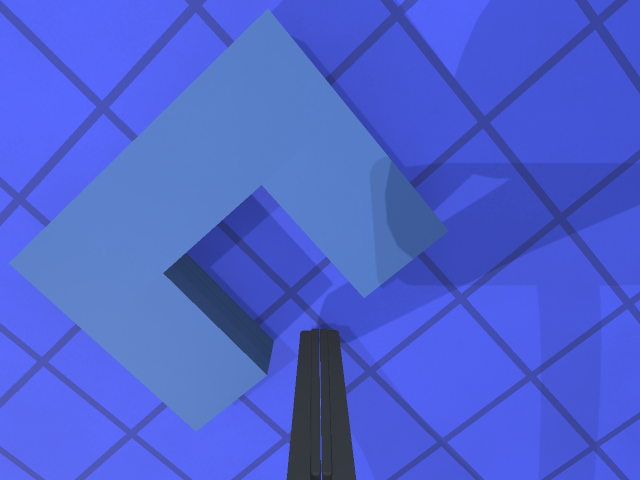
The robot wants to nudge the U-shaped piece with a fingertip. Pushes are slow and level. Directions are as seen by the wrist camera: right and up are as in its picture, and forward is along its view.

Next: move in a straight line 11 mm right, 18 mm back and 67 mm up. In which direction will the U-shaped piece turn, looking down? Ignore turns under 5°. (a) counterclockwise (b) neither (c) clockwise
a

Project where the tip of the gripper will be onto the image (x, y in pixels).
[361, 94]

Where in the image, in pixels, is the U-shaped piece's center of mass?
[224, 226]

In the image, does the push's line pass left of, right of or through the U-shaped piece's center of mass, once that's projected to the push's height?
Right of it

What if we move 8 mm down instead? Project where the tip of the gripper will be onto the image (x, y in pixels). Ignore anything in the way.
[319, 367]
